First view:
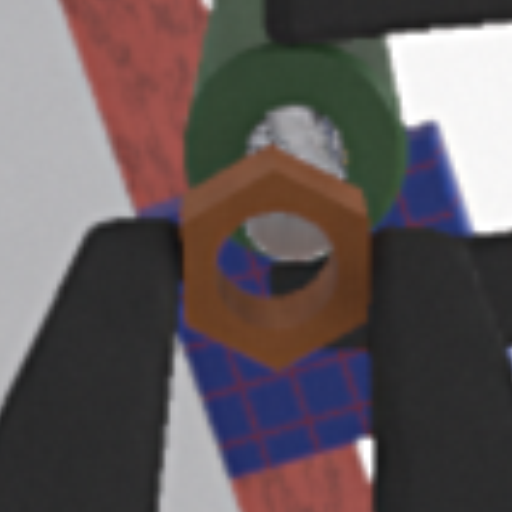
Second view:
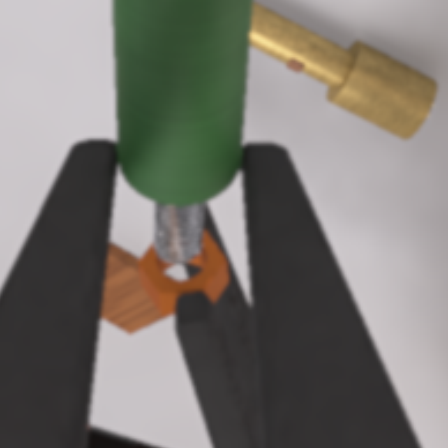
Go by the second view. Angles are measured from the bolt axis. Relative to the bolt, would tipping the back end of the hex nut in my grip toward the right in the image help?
No
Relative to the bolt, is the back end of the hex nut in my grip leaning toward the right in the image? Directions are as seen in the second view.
Yes
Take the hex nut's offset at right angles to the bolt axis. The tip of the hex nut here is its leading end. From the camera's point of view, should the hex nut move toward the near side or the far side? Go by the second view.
Toward the near side.
